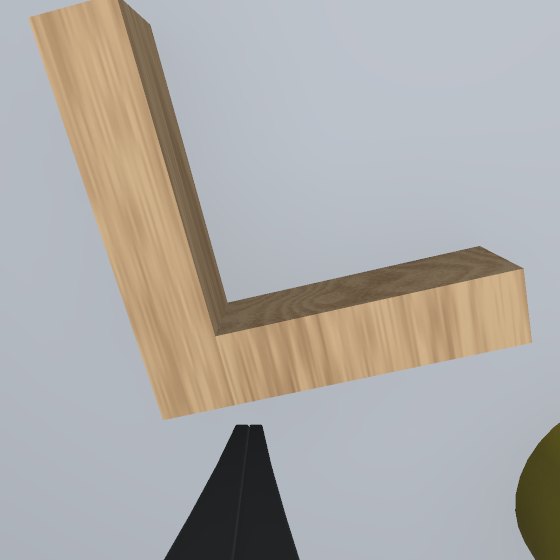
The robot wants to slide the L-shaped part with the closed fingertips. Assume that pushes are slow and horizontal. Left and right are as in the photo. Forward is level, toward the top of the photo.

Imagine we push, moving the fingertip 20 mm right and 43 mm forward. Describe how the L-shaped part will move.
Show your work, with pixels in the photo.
The push goes from [249, 444] to [322, 299].
In the photo, it goes mostly up.
The center of mass is at [250, 266].
The push's line passes right of the center of mass.
Pushing up, right of the center of mass, turns it counterclockwise.
Answer: It slides, and turns counterclockwise by about 20° (seen from above).

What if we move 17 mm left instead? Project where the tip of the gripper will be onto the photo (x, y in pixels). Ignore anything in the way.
[190, 444]

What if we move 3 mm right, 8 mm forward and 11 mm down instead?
[263, 398]

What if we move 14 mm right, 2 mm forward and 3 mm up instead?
[298, 445]
